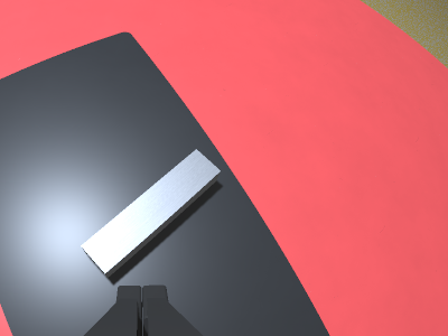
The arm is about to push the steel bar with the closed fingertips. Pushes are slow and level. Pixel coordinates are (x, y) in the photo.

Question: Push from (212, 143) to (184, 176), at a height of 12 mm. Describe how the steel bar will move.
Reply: It slides along with almost no turn.
